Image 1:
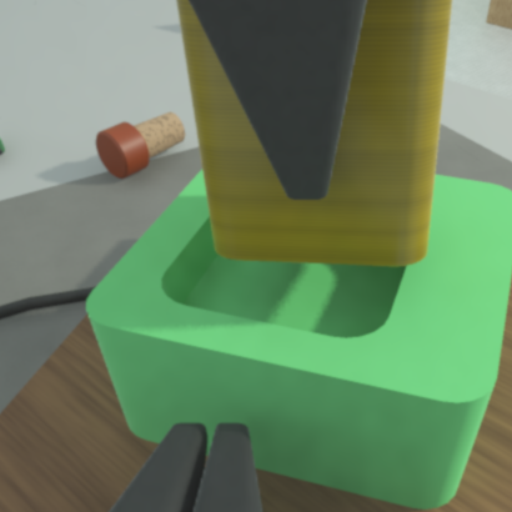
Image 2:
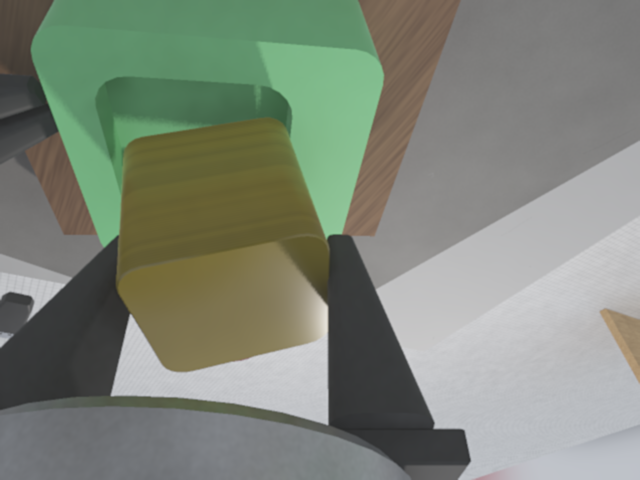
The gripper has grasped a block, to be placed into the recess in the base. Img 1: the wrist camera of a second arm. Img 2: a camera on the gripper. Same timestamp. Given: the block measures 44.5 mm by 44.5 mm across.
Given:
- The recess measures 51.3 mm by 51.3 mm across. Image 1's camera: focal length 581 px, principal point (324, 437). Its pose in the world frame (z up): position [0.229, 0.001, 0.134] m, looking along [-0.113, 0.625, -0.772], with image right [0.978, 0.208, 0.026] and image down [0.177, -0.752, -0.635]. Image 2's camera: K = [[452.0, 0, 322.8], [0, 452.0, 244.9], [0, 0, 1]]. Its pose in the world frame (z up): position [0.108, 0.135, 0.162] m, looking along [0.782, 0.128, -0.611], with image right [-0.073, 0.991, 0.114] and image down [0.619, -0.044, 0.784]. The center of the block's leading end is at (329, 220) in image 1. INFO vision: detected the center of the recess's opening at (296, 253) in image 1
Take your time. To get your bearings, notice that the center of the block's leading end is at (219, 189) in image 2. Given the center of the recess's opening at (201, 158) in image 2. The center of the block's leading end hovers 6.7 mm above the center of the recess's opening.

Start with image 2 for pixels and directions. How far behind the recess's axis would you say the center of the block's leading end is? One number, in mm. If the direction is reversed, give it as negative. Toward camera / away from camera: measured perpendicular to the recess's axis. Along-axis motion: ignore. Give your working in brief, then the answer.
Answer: Image 2: leading end at (219, 189), recess at (201, 158)
Image 1: leading end at (329, 220), recess at (296, 253)
Let g be the gap along the axis, d the offset away from image 2's camera, and s the offset to the right in image 2
s ≈ 5.6 mm
In image 2 it looks 8.7 mm out along the axis: 0.66 g + 0.75 d - 0.02 s = 8.7
In image 1 it looks 7.2 mm out along the axis: 0.84 g - 0.22 d + 0.5 s = 7.2
Solving: g = 6.8 mm, d = 5.8 mm
So: 5.8

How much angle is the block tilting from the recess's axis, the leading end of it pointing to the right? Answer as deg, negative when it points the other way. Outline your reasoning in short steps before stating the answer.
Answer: Leading end at (219, 189)
30 mm back along its center line: (231, 264)
If it were straight, that would be at (216, 271)
The difference has a component of 14.4 px to the right
At about 3.94 px/mm, that's 14.4 / 3.94 = 3.7 mm
Its tail end leans asin(3.7 / 30) = 7° that way, so its leading end points to the left
So: -7

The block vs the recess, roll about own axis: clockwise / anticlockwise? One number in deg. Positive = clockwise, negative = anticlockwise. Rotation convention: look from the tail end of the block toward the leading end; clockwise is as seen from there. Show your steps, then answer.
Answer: Across its leading end, its midline runs from (143, 203) to (291, 176)
Matched to the recess, that would run from (140, 194) to (291, 185)
So it's rolled about 9° anticlockwise
So: -9

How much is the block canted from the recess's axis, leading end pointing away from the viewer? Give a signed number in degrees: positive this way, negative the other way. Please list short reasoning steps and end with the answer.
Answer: If it were straight, the block would be seen about 45° from end-on
It's seen about 40° from end-on
Its tail end leans 45 - 40 = 5° toward the viewer, so its leading end points away from the viewer
So: 5
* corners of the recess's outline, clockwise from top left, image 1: (234, 184), (423, 217), (378, 346), (144, 297)
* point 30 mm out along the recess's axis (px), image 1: (294, 117)
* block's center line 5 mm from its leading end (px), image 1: (328, 198)
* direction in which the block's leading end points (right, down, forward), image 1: [0.02, 0.74, 0.67]
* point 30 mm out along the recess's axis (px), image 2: (195, 236)
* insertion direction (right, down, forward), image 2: [-0.11, -0.78, 0.61]
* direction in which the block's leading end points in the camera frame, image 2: [-0.25, -0.72, 0.65]
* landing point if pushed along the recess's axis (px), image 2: (219, 174)
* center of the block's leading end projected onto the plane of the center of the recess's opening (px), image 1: (328, 246)
